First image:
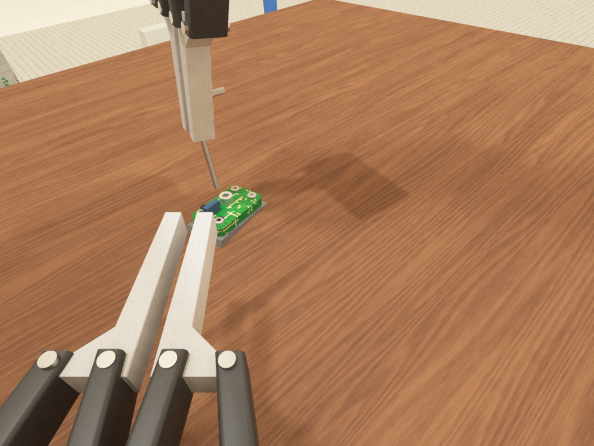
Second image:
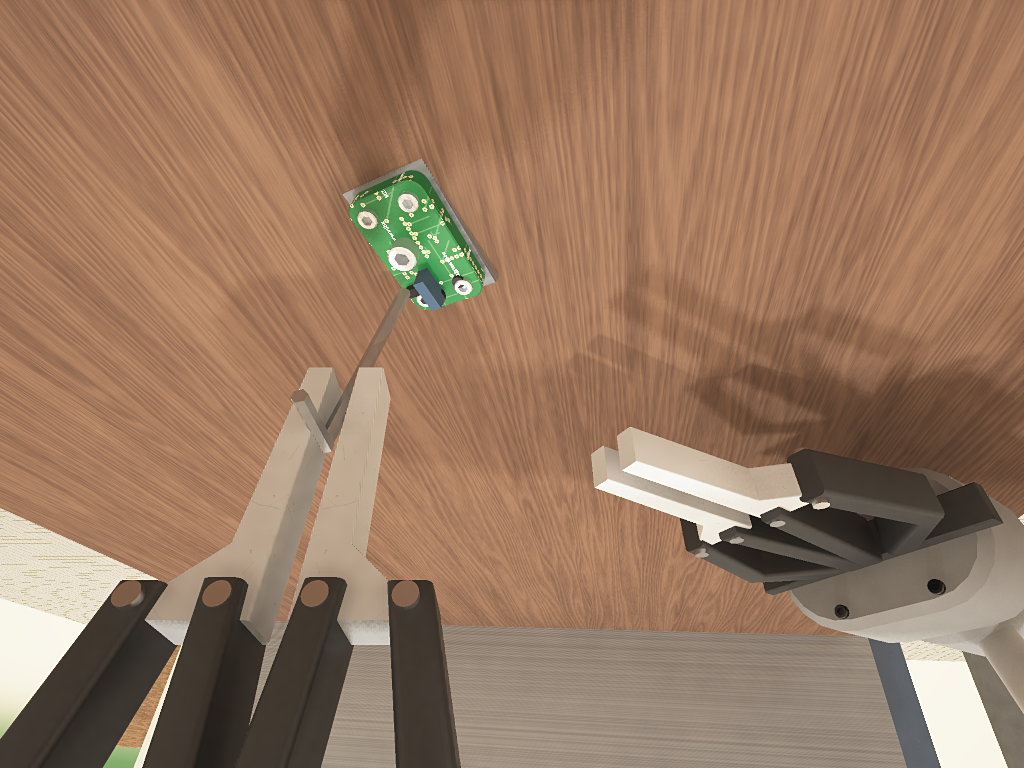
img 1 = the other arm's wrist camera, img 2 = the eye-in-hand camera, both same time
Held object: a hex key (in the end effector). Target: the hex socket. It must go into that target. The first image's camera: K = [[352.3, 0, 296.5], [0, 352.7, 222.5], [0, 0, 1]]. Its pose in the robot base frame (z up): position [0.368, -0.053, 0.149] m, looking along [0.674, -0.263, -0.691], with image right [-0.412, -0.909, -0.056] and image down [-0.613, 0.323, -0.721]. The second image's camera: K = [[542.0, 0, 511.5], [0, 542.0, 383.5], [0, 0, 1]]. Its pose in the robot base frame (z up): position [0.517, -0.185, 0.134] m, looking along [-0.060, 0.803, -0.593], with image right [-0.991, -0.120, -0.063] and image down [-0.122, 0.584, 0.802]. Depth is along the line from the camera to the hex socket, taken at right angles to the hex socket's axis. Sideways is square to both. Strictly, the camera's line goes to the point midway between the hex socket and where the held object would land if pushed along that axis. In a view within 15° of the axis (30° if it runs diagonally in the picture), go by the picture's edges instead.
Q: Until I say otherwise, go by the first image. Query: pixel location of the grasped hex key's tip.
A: (217, 188)
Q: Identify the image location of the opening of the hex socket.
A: (225, 194)
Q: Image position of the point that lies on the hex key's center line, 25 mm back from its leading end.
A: (205, 148)
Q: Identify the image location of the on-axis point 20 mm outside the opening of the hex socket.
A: (221, 166)
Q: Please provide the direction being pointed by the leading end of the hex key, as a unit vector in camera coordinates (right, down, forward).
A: [0.13, 0.82, 0.56]
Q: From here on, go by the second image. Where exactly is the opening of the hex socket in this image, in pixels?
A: (401, 260)
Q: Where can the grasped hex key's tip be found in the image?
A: (405, 291)
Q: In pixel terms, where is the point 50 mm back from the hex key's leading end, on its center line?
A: (329, 434)
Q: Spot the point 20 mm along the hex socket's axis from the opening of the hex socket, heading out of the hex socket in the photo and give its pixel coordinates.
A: (383, 304)
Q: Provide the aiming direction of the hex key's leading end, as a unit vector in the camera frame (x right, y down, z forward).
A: [0.24, -0.77, 0.59]
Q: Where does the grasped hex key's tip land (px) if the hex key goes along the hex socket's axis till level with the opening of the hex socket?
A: (411, 274)
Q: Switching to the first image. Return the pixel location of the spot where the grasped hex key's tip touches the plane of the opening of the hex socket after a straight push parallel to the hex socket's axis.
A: (219, 199)
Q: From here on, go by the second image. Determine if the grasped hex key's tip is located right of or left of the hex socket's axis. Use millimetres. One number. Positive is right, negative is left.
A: 4
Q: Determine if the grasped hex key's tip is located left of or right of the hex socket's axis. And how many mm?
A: Right, 4 mm
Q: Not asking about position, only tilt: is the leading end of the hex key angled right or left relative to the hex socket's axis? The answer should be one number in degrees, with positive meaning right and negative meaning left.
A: 5
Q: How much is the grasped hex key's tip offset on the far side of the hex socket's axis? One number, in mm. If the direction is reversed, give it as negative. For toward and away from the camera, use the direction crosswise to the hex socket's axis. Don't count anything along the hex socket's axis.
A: 4
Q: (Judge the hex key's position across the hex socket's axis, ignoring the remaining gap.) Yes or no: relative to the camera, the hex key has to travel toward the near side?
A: Yes
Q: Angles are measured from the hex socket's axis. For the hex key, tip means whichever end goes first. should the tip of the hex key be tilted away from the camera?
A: yes
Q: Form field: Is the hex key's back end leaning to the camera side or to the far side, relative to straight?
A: The back end leans 7° to the far side.
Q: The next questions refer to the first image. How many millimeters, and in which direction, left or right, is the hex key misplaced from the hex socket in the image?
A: 4 mm, left
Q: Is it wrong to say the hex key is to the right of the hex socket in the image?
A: Yes
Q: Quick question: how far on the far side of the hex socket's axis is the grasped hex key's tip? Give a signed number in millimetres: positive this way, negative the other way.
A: -4
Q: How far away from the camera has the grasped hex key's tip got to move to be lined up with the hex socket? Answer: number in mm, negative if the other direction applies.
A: 4
